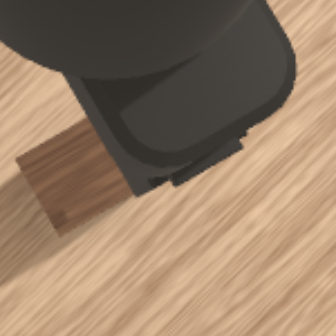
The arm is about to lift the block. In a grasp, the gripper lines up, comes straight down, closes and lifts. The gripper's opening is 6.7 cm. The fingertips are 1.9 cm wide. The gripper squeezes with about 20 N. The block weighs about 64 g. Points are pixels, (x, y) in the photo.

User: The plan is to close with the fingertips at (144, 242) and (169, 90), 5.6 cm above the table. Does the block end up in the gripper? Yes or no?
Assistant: No
